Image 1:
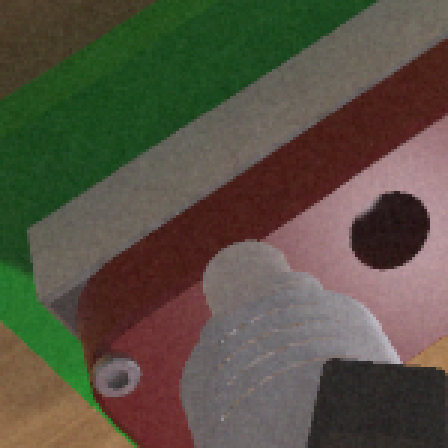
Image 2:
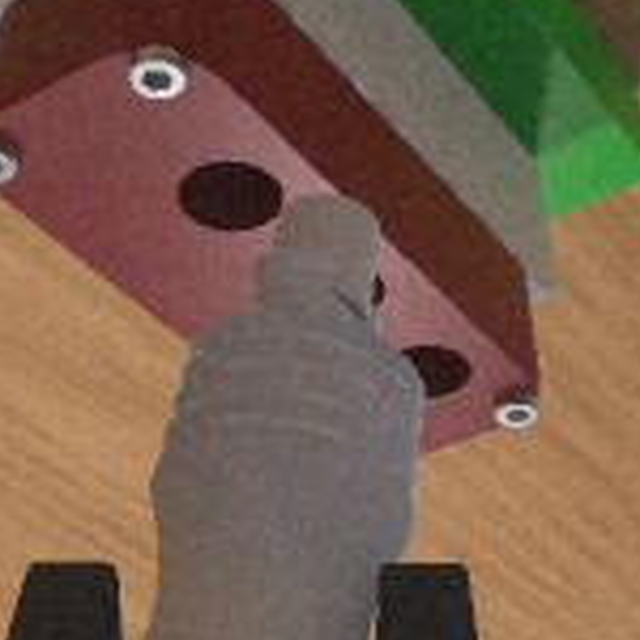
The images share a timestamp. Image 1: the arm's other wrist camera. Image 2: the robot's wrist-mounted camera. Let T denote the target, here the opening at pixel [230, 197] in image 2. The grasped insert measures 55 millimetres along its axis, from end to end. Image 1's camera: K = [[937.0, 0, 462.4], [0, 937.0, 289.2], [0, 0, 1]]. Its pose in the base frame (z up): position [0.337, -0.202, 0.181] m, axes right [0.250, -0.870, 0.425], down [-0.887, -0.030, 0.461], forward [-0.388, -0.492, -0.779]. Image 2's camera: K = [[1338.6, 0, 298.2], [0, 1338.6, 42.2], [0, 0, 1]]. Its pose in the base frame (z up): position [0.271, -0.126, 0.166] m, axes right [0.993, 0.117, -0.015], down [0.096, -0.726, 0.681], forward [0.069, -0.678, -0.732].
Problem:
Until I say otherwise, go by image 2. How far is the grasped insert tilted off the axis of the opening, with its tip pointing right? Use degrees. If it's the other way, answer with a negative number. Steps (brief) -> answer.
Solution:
Tip at [330, 225]
30 mm back along its center line: [285, 481]
If it were straight, that would be at [330, 483]
The difference has a component of 45.1 px left
At about 11.0 px/mm, that's 45.1 / 11.0 = 4.1 mm
Its rear end leans asin(4.1 / 30) = 8° that way, so its tip points right
=> +8
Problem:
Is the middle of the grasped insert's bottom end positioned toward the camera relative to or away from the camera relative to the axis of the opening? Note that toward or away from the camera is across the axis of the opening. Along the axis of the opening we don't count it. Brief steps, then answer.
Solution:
Image 2: tip at [330, 225], opening at [230, 197]
Image 1: tip at [245, 275], opening at [267, 315]
Let g be the gap along the axis, d the offset away from image 2's camera, and s the offset to the right in image 2
s ≈ 11.1 mm
In image 2 it looks 2.3 mm out along the axis: 0.76 g + 0.65 d - 0.03 s = 2.3
In image 1 it looks 0.0 mm across the axis (right is positive): 0.88 d + 0.48 s = 0.0
Solving: g = 8.6 mm, d = -6.1 mm
=> Toward
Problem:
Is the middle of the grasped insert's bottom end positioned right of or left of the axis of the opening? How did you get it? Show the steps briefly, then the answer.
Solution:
Tip at [330, 225], opening at [230, 197]
Gap along the axis ≈ 8.7 mm
Pushed straight in, it lands at [329, 164]
Its miss has a component of 98.0 px right
Scale that way ≈ 8.82 px/mm
Offset = 98.0 / 8.82 = 11.1 mm
=> Right
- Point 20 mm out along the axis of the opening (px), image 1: [308, 392]
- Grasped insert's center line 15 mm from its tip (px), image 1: [276, 348]
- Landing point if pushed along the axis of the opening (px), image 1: [229, 246]
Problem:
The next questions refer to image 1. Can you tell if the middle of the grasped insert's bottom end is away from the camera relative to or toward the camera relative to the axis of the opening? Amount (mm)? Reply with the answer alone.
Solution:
12.7 mm toward
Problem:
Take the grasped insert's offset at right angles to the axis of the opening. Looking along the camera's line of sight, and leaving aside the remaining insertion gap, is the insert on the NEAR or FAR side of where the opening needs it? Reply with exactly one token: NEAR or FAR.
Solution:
NEAR
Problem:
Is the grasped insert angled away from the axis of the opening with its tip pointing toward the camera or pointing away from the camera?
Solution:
Toward
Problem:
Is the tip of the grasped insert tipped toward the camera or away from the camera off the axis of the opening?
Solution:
Toward
